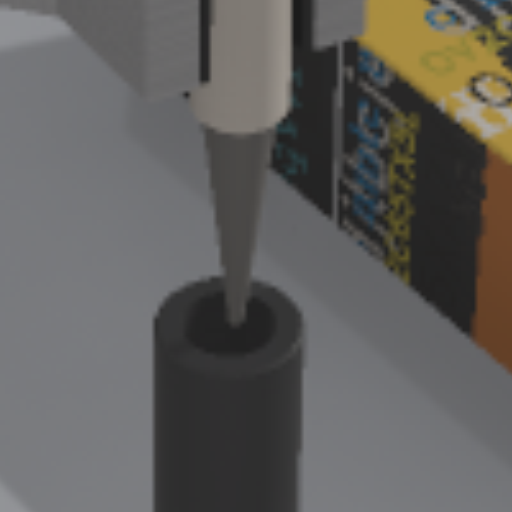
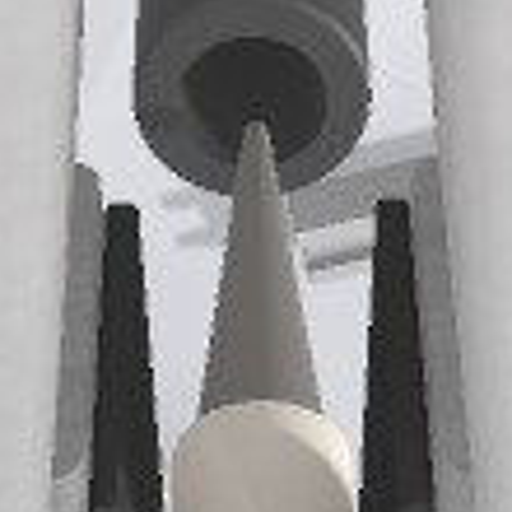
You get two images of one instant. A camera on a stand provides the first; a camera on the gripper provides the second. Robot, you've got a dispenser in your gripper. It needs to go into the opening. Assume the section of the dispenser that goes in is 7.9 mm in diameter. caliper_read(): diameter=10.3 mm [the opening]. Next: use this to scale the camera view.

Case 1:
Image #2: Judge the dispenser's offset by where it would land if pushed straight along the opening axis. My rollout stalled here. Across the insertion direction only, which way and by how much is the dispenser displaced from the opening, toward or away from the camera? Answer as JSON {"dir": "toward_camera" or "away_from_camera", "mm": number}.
{"dir": "away_from_camera", "mm": 1.1}
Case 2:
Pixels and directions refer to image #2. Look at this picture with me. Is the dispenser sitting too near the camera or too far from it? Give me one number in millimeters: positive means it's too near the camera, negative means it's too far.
-1.1 mm
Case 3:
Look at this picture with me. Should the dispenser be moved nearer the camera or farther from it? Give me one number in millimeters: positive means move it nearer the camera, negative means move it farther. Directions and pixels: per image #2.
+1.1 mm
